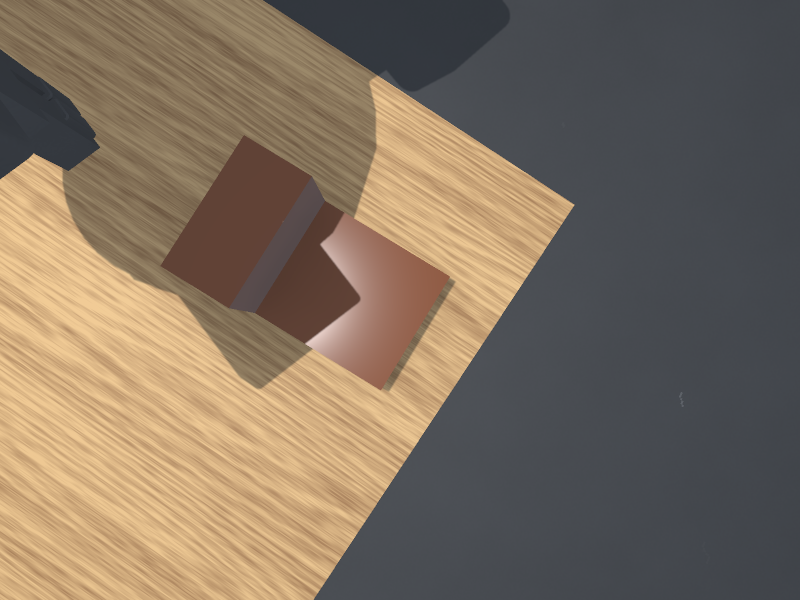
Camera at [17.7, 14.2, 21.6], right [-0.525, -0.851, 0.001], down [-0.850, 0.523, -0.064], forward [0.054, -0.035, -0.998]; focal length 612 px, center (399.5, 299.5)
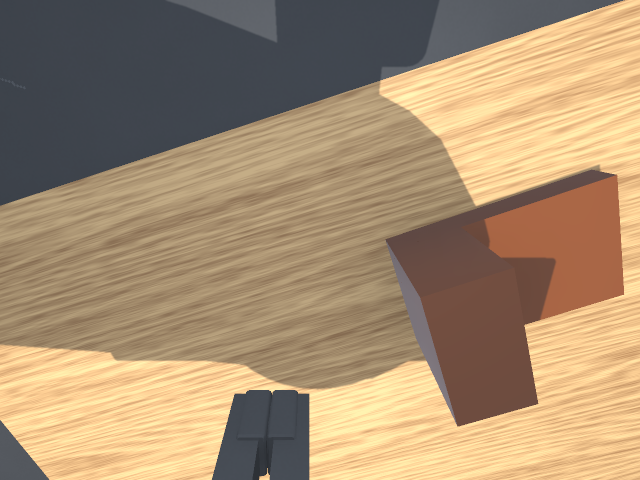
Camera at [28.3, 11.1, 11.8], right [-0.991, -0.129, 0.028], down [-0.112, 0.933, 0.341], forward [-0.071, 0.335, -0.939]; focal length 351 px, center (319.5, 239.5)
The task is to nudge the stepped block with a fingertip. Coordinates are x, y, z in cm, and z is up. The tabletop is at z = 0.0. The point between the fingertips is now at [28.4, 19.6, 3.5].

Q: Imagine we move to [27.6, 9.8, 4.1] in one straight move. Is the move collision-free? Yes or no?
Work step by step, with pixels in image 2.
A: Path of the gripper's tip: [272, 408] to [351, 46]
Height above the table: 3.5 cm to 4.1 cm
Nothing is in the way.
Answer: Yes

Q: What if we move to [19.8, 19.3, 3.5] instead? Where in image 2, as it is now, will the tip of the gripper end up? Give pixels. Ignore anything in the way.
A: [545, 421]
